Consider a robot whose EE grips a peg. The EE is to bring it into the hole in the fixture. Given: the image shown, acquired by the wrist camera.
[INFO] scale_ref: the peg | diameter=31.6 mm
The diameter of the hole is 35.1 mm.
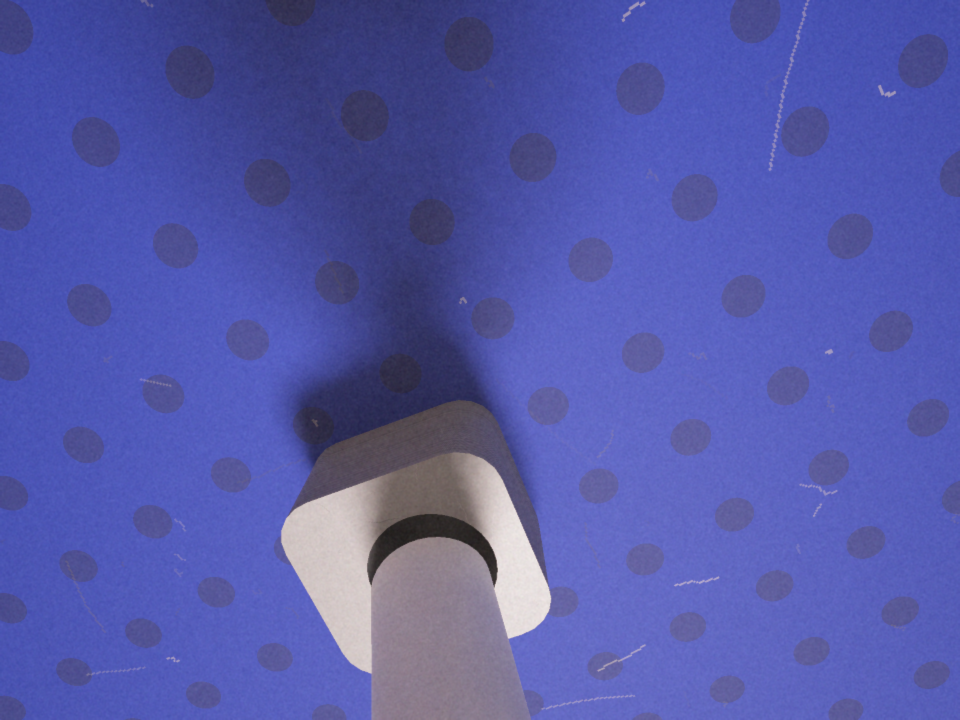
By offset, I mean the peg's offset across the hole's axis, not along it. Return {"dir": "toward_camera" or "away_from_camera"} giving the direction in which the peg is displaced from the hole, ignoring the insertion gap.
{"dir": "away_from_camera"}

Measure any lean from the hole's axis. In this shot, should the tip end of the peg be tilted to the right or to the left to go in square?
It should be tilted to the right.
